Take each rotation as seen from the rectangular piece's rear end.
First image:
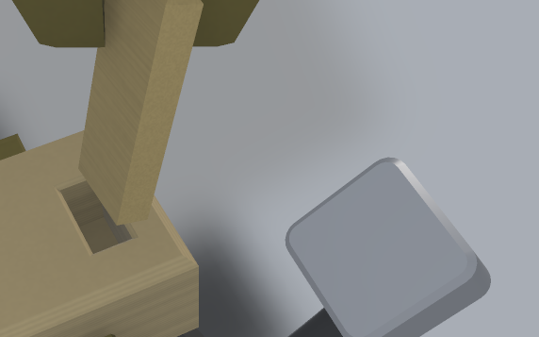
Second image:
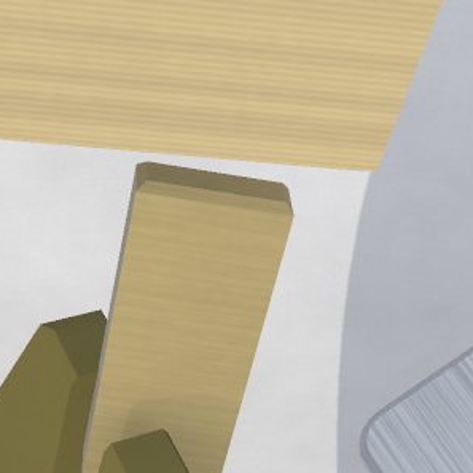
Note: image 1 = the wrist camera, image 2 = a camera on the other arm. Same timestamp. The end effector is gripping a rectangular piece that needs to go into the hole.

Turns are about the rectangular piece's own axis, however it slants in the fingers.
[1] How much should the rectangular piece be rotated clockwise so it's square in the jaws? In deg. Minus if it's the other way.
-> 27.0
